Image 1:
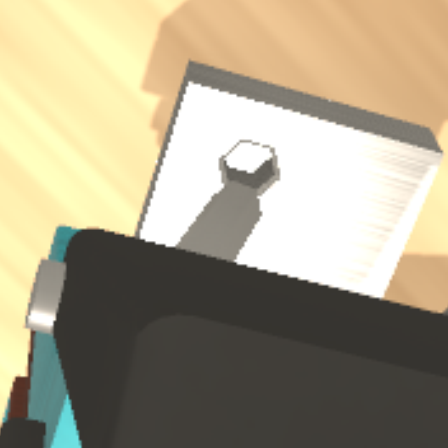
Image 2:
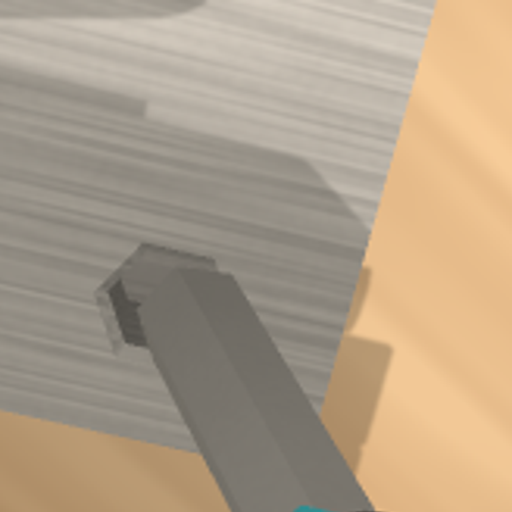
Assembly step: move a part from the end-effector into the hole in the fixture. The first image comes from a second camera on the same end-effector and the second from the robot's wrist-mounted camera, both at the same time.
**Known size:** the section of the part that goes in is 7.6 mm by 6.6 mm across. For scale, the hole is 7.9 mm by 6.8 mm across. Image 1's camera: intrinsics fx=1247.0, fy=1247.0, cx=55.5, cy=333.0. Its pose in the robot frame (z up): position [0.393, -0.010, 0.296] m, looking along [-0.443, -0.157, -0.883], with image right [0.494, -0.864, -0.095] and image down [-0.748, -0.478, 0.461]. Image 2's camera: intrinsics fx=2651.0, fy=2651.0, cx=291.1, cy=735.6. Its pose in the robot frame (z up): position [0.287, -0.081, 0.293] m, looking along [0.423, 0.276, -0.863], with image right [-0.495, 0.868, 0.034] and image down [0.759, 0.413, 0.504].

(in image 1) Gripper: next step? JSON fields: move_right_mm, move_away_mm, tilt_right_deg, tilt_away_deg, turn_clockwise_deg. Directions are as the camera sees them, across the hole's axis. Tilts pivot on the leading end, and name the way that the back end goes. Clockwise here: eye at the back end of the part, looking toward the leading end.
{"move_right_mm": 2.2, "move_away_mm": -2.2, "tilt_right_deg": 12, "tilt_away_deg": 6, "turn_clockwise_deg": 0}
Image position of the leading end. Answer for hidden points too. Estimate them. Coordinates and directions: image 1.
(237, 204)
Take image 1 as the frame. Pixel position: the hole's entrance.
(249, 169)
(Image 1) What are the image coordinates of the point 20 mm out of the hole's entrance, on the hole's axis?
(255, 221)
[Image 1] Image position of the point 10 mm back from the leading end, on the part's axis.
(222, 226)
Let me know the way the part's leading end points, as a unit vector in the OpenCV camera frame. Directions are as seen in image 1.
[0.32, -0.38, 0.87]
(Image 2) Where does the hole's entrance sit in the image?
(164, 308)
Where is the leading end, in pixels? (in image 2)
(190, 314)
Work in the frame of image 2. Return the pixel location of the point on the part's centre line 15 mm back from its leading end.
(248, 417)
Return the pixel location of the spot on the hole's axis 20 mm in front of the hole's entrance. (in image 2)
(162, 428)
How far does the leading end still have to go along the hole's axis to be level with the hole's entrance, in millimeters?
7.7 mm
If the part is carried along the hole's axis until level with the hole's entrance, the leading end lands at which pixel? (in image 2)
(190, 272)
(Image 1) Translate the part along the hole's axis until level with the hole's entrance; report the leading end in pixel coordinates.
(235, 185)
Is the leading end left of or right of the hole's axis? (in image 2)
Right
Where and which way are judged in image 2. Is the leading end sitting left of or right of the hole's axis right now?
Right
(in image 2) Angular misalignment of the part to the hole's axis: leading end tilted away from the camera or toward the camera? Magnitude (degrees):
Toward, 3.4 deg
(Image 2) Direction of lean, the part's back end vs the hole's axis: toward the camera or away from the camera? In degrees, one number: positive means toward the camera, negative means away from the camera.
-3.4
